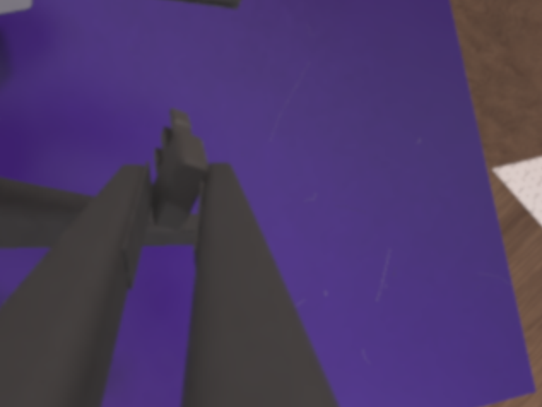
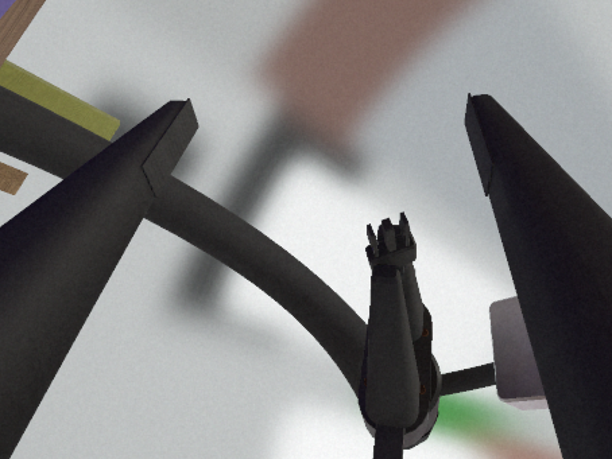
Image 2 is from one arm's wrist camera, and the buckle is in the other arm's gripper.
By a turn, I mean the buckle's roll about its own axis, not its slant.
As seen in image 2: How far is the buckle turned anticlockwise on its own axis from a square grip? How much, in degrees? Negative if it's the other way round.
26
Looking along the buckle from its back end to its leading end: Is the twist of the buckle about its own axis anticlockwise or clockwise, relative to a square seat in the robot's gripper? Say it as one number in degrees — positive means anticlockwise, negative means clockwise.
-26
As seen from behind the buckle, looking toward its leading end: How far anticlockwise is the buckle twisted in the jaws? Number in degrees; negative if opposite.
-26
